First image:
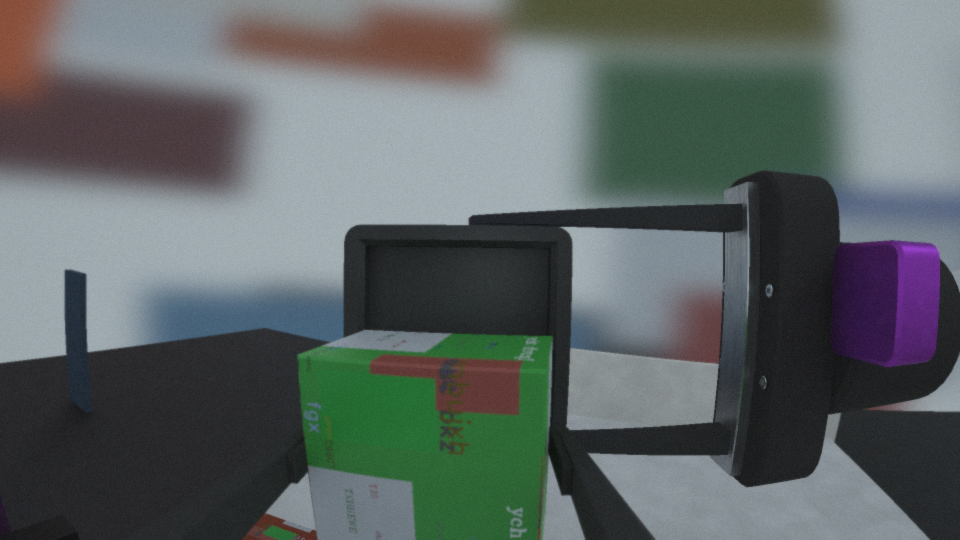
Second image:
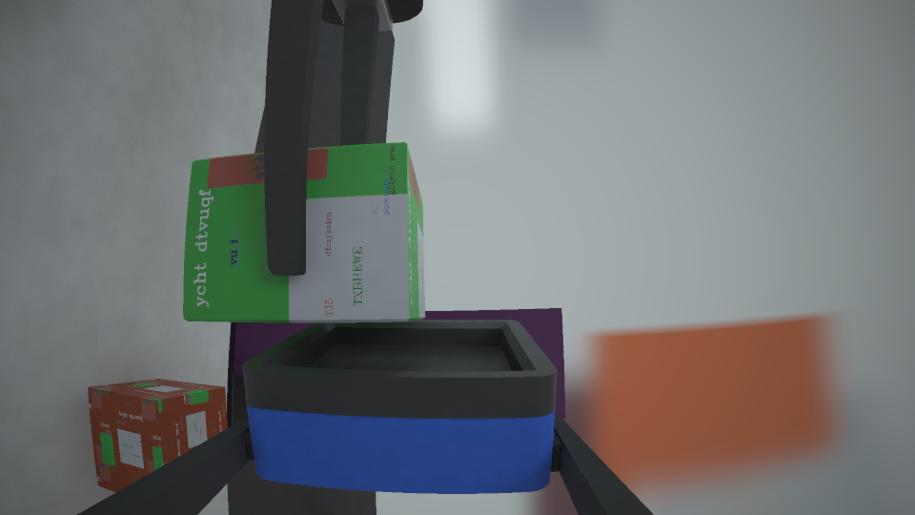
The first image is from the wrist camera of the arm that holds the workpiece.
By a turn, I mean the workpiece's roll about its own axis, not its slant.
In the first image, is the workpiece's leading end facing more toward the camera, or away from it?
away
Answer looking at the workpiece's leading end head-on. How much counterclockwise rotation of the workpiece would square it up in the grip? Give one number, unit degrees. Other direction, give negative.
0
